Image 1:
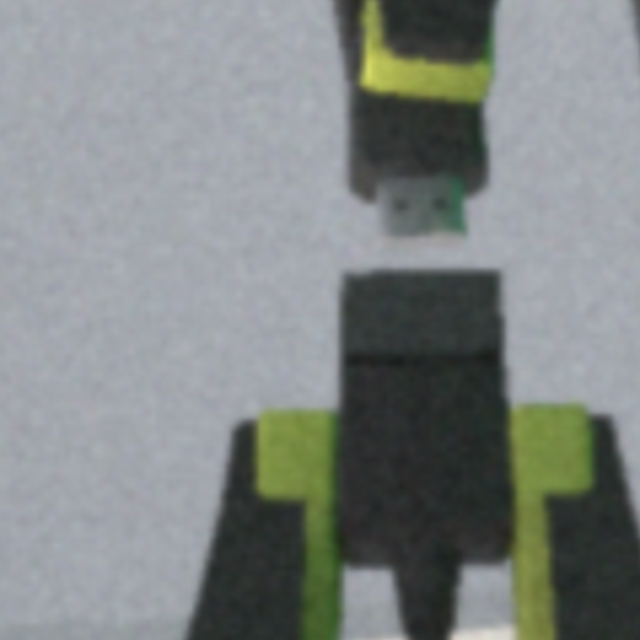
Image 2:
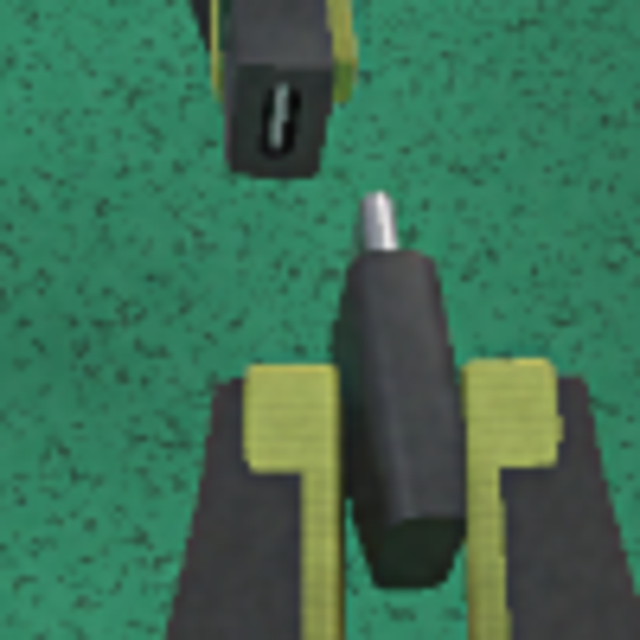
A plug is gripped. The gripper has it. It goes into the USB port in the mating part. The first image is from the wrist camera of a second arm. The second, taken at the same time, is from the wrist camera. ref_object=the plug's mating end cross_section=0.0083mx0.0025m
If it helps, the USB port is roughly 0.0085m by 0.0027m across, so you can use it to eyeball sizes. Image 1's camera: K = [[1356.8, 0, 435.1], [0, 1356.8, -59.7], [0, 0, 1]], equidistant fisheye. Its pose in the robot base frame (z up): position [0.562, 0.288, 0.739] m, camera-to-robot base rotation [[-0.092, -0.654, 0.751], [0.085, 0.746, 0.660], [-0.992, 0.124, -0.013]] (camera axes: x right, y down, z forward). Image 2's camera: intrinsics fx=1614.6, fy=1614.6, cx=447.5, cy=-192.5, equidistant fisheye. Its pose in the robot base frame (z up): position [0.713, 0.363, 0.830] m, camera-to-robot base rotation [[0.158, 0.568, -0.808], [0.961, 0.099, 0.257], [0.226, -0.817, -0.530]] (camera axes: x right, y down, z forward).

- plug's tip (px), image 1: [422, 242]
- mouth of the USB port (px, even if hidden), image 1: [421, 294]
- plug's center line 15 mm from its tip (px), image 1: [415, 120]
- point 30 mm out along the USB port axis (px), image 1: [416, 41]
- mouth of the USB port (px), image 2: [279, 123]
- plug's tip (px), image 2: [369, 227]
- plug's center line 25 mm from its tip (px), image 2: [415, 527]
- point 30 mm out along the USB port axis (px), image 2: [314, 470]
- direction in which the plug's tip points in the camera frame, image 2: [-0.15, -0.60, 0.79]
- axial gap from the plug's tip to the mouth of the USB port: 10 mm
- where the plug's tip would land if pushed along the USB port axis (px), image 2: [355, 126]
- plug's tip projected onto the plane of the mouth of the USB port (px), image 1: [424, 331]
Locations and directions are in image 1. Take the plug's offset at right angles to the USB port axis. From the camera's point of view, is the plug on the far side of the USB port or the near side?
The far side
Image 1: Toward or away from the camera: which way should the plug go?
Toward the camera
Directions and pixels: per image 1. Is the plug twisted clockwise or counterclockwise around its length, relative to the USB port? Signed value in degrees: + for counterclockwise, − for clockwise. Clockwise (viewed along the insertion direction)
-1
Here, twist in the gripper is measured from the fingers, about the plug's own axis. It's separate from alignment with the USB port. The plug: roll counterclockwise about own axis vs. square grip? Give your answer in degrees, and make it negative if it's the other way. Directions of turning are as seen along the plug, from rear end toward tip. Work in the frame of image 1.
-10
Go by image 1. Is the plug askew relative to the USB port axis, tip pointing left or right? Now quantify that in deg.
right, 2 degrees
